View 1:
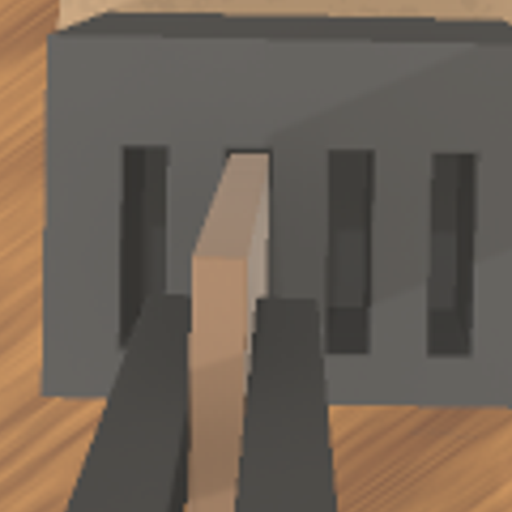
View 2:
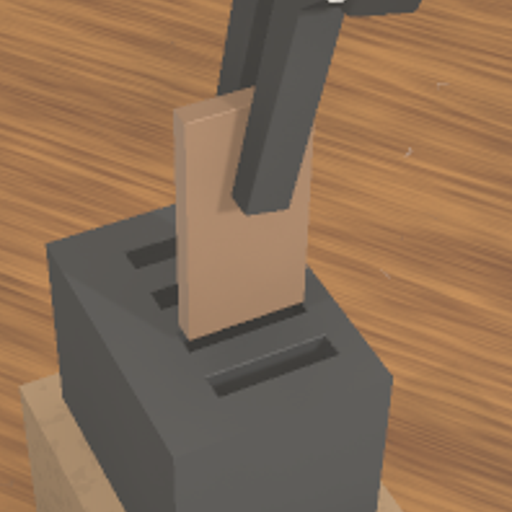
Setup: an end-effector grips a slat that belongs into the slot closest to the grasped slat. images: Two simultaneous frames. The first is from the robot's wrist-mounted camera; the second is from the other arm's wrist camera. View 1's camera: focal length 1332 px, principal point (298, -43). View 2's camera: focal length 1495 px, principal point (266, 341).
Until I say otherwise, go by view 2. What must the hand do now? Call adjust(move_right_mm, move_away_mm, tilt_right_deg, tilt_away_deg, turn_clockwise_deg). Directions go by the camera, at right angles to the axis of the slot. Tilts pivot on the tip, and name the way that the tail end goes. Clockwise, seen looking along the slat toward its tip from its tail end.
adjust(0.3, -0.2, 0, 0, 0)
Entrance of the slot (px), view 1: (246, 250)
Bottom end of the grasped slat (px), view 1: (248, 253)
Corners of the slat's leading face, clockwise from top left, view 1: (231, 153), (269, 154), (265, 353), (227, 352)
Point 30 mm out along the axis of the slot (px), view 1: (231, 319)
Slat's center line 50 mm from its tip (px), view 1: (220, 390)
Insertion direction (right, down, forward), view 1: [0.01, -0.02, 1.00]
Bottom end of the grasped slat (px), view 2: (241, 313)
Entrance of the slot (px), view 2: (243, 321)
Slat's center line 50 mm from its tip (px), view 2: (245, 111)
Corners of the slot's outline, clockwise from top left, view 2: (177, 333), (294, 293), (307, 310), (189, 351)
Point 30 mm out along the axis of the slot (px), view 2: (245, 208)
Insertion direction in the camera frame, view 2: [-0.02, 0.69, 0.72]
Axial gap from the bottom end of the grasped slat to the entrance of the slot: 2 mm
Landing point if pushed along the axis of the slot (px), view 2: (241, 321)
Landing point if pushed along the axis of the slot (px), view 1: (249, 249)
